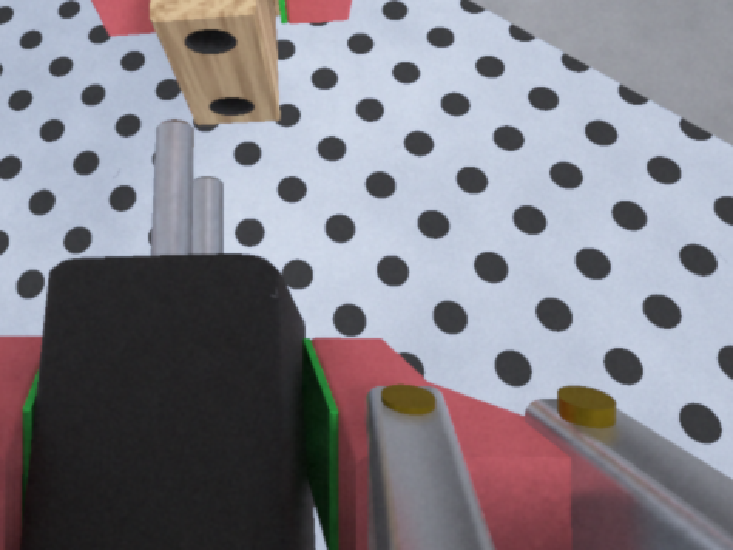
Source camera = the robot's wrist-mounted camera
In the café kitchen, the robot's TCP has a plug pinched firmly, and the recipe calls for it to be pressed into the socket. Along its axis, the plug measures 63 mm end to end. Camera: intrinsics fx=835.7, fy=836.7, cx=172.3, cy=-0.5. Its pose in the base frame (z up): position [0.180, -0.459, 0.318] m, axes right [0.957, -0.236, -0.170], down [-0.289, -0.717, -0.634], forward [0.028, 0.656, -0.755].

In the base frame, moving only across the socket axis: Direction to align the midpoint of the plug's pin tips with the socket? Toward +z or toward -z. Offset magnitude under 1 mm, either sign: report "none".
none

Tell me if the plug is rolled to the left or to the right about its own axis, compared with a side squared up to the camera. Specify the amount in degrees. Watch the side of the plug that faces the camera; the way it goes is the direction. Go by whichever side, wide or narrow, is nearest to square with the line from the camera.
Left, 12°

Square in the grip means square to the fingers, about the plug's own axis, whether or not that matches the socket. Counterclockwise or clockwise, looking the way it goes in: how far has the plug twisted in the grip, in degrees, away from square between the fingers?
counterclockwise, 13 degrees

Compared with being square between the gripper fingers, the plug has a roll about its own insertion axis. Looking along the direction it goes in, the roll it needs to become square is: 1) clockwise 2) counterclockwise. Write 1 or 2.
1

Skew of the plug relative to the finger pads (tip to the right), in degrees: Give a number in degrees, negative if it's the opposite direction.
1

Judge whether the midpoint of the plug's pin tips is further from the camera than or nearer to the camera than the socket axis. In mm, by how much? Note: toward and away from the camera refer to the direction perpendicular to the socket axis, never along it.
Further, 0.8 mm

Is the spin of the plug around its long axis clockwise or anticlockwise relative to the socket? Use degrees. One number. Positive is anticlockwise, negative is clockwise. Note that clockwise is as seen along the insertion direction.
2

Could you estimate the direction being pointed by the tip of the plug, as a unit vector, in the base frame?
[0.29, 0.95, 0.15]

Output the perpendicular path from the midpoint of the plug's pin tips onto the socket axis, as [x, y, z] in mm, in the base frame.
[3.5, -1.1, 0.3]

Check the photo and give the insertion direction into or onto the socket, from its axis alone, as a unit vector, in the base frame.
[0.29, 0.95, 0.15]

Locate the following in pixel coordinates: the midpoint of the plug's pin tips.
[192, 154]

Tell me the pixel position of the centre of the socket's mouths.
[221, 76]

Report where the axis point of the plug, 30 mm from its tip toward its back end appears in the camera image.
[187, 427]

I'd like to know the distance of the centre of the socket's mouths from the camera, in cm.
10.8 cm

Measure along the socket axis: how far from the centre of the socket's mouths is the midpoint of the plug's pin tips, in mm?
10.3 mm

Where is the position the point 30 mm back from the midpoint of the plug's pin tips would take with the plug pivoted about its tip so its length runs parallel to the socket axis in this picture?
[187, 427]
